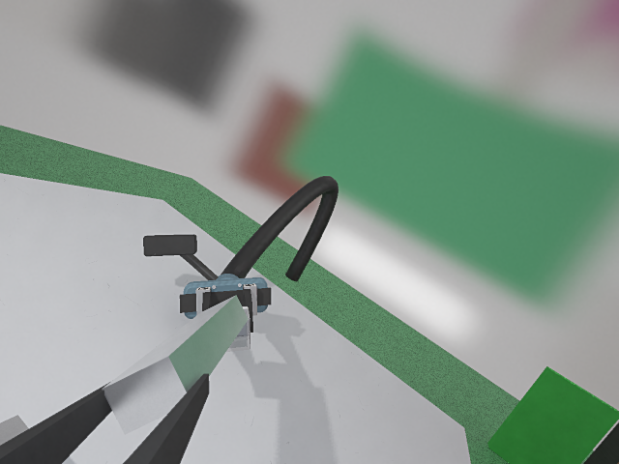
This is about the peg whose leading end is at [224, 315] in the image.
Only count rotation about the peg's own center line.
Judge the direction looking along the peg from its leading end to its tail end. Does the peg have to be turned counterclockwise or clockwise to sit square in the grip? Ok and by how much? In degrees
25° counterclockwise

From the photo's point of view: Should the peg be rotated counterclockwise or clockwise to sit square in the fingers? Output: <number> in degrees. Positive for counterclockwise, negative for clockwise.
-25

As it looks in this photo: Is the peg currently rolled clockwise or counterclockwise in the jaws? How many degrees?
25° counterclockwise
